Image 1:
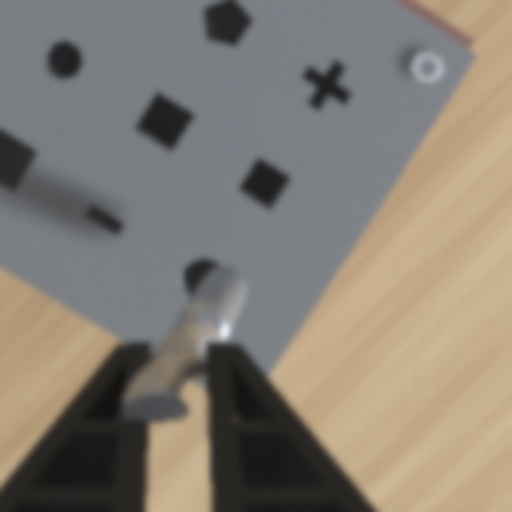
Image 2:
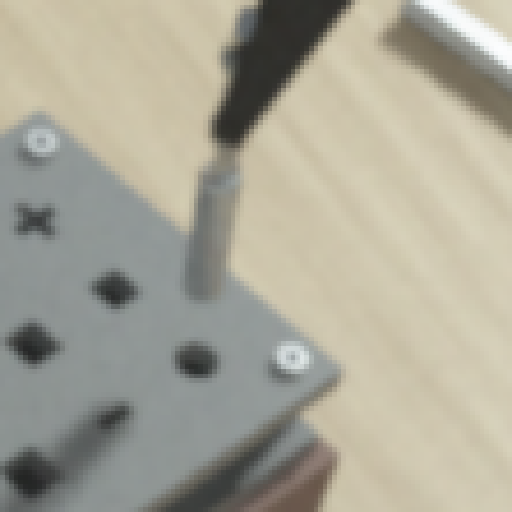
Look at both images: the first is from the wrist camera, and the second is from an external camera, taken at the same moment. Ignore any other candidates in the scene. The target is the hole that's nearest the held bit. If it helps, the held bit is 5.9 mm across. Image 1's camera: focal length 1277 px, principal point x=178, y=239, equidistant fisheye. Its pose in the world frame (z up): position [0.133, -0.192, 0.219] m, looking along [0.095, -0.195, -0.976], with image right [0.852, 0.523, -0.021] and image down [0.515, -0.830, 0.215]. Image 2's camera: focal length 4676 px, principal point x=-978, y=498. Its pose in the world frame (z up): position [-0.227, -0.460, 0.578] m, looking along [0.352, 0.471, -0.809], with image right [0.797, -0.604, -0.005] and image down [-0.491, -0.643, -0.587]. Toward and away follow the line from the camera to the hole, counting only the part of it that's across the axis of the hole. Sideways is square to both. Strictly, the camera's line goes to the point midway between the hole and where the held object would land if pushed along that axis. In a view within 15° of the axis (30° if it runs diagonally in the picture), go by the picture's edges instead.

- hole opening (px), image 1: x=203, y=280
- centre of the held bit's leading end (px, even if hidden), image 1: x=225, y=286
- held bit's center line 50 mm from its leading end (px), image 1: x=174, y=374
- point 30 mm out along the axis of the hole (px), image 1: x=202, y=341
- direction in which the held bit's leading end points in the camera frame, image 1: [0.13, -0.13, 0.98]
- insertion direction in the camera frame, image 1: [0.02, -0.22, 0.98]
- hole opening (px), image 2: x=196, y=360
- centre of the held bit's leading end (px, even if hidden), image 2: x=202, y=288
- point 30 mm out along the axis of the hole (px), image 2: x=238, y=229
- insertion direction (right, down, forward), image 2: [0.01, 0.59, 0.81]
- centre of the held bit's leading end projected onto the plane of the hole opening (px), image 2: x=185, y=340
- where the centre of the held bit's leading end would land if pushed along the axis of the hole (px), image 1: x=224, y=265
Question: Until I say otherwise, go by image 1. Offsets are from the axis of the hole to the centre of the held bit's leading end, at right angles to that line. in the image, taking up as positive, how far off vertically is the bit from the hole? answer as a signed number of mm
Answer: +2.3 mm
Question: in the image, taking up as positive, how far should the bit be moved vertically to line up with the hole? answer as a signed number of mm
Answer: -2.3 mm
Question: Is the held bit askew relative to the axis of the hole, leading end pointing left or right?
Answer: right
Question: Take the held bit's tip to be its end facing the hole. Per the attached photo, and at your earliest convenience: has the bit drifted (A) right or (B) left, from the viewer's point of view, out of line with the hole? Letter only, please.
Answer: A
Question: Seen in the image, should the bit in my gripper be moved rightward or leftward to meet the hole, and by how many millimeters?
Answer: Leftward, 3.0 mm
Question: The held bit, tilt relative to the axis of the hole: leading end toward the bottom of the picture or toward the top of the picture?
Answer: down
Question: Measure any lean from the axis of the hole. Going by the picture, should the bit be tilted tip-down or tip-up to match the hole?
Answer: tip-up
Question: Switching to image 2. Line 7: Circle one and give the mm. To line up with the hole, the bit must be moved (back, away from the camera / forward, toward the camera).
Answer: Forward, toward the camera, 3.0 mm
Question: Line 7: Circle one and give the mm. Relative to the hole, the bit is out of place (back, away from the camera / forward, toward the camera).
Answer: Back, away from the camera, 3.0 mm
